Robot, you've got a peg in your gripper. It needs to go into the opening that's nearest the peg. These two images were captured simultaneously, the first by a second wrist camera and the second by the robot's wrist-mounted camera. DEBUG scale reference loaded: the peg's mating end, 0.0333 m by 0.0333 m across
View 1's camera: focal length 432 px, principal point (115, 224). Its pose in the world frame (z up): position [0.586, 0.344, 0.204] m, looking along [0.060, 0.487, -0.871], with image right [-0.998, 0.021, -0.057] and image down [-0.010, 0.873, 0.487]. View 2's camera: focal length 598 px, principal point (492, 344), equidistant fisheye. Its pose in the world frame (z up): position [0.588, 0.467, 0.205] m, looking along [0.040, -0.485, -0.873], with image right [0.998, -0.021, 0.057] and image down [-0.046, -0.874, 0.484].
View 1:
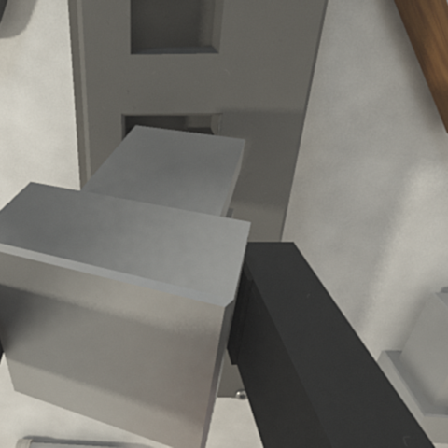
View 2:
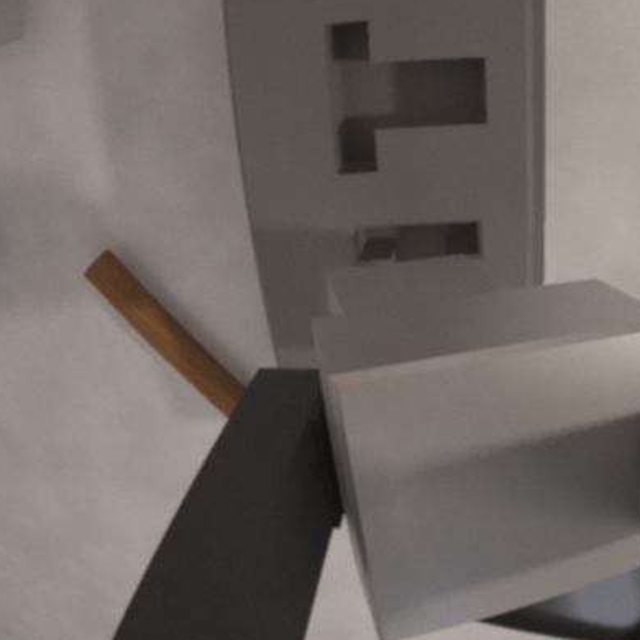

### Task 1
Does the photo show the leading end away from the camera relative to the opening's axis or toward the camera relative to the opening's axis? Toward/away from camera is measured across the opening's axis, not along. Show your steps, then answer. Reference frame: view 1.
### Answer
View 1: leading end at (185, 179), opening at (169, 160)
View 2: leading end at (400, 327), opening at (419, 283)
Let g be the gap along the axis, d the offset away from view 1's camera, and s the offset to the right in view 1
s ≈ 4.1 mm
In view 1 it looks 6.6 mm out along the axis: 0.36 g + 0.93 d - 0.03 s = 6.6
In view 2 it looks 11.3 mm out along the axis: 0.4 g - 0.84 d + 0.36 s = 11.3
Solving: g = 21.9 mm, d = -1.3 mm
Answer: toward

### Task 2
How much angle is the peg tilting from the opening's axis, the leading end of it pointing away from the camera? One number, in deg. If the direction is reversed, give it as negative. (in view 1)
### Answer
-2

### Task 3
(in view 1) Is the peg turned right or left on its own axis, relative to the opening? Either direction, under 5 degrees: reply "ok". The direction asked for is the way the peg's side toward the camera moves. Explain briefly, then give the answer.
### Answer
Across its leading end, its midline runs from (139, 171) to (234, 187)
Matched to the opening, that would run from (139, 172) to (234, 186)
So it's rolled about 1° right
Answer: ok

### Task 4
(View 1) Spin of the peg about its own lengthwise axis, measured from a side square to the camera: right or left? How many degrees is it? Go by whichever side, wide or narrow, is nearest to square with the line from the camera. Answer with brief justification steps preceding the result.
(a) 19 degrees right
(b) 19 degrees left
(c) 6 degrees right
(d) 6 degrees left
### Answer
Across its leading end, its midline runs from (139, 171) to (234, 187)
Square to the camera, that would run from (141, 158) to (229, 200)
So it's rolled about 19° left
Answer: b

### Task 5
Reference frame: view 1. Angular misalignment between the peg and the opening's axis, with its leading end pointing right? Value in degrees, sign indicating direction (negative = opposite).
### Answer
19
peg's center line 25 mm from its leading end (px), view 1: (164, 221)
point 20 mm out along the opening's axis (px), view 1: (173, 182)
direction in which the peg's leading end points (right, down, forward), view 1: [0.36, -0.55, 0.75]
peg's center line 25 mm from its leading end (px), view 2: (427, 366)
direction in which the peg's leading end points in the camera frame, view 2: [-0.36, -0.35, 0.86]
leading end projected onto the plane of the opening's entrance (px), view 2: (406, 291)
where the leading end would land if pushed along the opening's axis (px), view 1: (180, 155)
